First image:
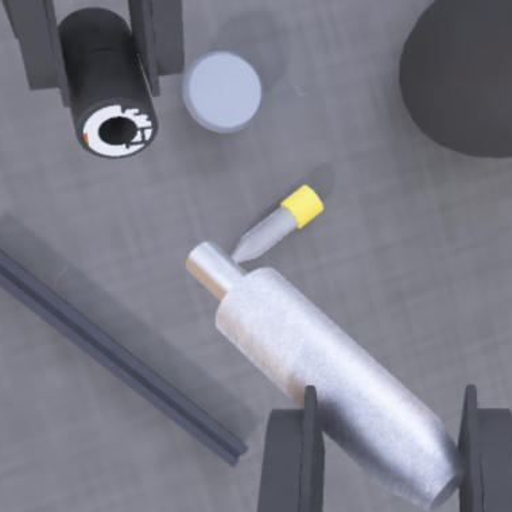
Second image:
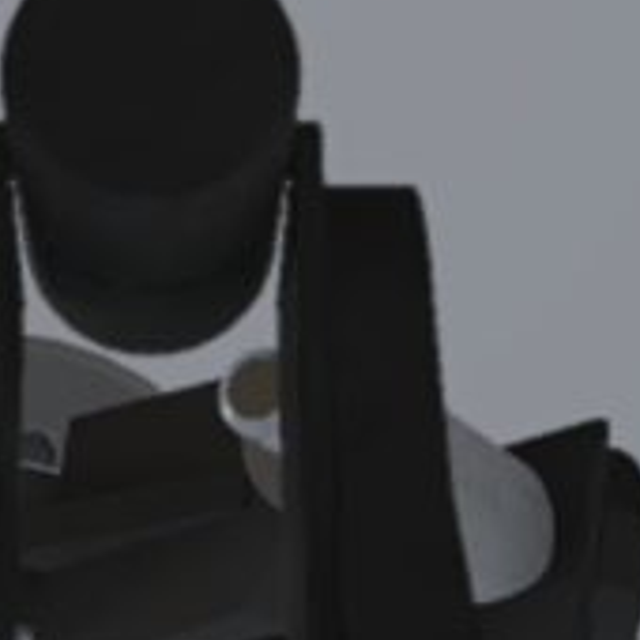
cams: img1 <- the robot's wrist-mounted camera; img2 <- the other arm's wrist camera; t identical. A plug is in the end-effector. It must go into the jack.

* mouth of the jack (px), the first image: (118, 131)
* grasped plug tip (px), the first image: (197, 253)
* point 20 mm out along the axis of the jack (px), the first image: (142, 223)
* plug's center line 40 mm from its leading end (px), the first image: (396, 439)
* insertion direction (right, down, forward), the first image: [-0.34, -0.77, 0.54]
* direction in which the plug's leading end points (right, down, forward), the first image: [-0.71, -0.60, 0.37]
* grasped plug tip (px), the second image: (255, 389)
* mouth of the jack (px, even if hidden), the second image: (150, 234)
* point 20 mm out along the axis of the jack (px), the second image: (150, 336)
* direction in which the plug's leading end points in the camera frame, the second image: [-0.43, -0.39, -0.82]
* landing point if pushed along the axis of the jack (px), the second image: (276, 254)
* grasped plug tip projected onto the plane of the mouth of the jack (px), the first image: (158, 120)

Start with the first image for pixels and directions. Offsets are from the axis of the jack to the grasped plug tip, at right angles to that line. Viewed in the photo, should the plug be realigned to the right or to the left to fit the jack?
Left

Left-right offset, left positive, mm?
-6.4 mm

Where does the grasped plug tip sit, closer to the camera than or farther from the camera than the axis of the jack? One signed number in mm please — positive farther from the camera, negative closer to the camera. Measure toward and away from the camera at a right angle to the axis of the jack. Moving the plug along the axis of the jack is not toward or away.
-0.3

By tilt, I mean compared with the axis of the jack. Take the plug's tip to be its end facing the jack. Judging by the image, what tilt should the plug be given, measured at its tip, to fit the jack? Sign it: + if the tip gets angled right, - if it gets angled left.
25°

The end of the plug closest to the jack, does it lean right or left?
It leans left.

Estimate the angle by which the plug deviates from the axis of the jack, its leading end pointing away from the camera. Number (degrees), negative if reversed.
-2

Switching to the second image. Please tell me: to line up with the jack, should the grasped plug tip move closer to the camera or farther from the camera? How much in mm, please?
farther, 0.5 mm
